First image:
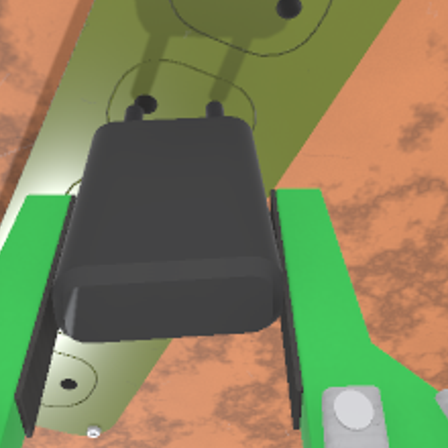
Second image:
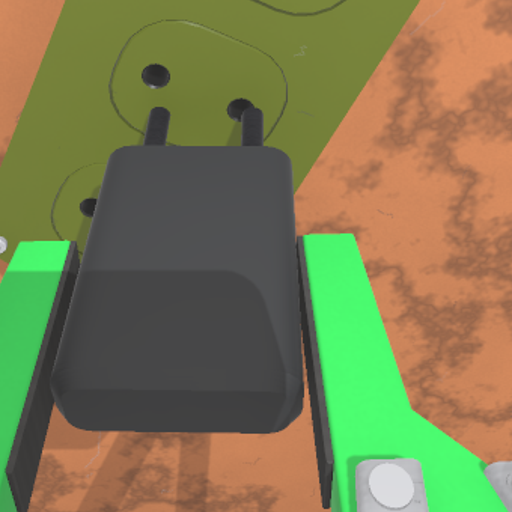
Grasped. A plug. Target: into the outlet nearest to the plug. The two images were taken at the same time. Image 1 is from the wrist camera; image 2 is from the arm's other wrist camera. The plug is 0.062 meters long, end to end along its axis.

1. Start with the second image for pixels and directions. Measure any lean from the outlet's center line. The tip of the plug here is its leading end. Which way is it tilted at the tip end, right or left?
right

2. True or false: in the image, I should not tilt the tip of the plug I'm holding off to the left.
False

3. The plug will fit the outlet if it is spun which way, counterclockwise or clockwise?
clockwise

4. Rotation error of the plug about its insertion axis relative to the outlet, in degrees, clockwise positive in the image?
-26.5

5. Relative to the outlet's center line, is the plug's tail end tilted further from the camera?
Yes

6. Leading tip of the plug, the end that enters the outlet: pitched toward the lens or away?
Toward the lens

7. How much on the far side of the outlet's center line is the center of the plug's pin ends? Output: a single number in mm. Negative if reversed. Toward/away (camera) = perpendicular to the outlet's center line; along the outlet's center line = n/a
4

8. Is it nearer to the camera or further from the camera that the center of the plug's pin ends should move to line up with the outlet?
Nearer
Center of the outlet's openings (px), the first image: (181, 118)
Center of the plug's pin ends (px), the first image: (174, 109)
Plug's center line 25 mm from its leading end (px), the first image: (173, 167)
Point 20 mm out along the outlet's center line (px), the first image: (178, 172)
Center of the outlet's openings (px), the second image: (199, 93)
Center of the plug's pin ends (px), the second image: (206, 113)
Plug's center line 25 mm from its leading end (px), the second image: (197, 204)
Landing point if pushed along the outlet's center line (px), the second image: (206, 108)
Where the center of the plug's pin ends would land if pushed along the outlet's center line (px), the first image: (175, 105)
